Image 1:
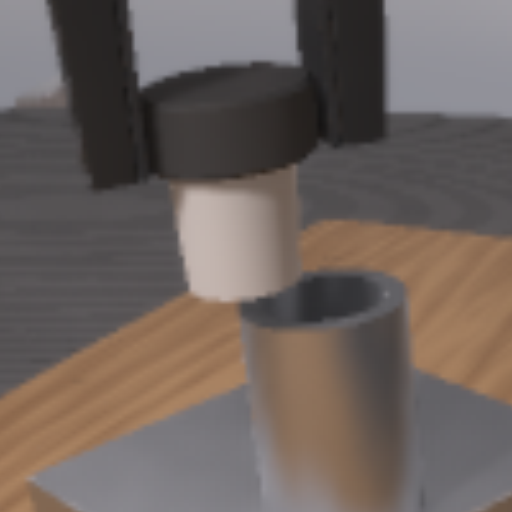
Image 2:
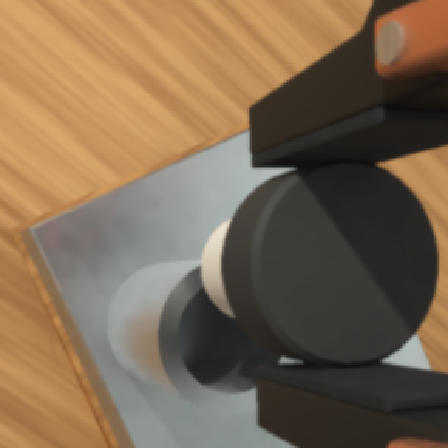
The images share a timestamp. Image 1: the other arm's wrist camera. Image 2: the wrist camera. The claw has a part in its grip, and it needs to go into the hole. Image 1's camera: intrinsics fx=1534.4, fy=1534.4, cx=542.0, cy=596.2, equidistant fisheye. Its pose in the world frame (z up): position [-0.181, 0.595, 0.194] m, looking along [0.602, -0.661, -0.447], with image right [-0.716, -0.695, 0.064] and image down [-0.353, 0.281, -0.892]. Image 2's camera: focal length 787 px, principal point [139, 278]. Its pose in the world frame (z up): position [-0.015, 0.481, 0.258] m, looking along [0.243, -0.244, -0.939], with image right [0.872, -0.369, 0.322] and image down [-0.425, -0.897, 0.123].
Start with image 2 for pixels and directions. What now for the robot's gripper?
Move the part 13.7 mm down in the image and 0.6 mm closer to the camera. Then push it straight in.
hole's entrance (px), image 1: [322, 298]
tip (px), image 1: [245, 280]
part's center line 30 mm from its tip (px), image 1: [227, 122]
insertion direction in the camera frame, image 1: [0.04, 0.84, 0.54]
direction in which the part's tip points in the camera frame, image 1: [0.04, 0.84, 0.54]
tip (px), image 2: [250, 267]
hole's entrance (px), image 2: [232, 335]
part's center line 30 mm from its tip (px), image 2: [327, 264]
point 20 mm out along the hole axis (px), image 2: [275, 343]
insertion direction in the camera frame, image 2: [-0.27, 0.01, 0.96]
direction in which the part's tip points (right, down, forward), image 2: [-0.27, 0.01, 0.96]
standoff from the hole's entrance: 5.7 mm
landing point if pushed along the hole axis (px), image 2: [239, 268]
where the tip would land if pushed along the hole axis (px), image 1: [249, 308]
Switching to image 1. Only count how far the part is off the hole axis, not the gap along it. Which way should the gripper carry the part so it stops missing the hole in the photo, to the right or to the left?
It should carry it to the right.
